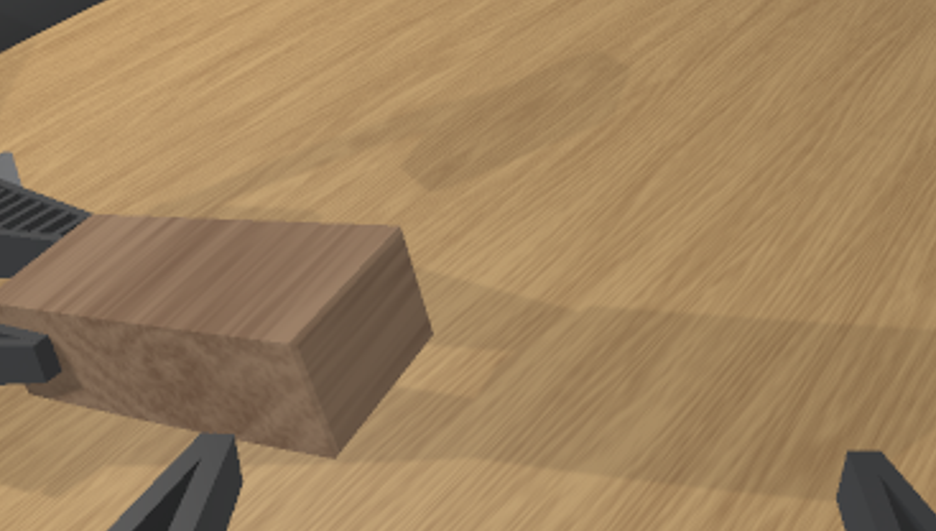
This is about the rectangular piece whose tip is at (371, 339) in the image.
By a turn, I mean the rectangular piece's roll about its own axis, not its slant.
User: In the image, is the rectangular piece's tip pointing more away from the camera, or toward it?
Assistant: Toward

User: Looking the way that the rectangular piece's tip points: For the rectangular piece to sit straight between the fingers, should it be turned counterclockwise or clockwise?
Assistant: Counterclockwise

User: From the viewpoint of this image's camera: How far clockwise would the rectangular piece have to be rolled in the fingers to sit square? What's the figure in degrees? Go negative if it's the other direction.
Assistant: 7

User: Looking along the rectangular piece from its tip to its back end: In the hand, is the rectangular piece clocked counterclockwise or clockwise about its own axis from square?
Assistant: Counterclockwise

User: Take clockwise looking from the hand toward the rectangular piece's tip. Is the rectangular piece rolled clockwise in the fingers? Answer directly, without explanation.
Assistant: Yes
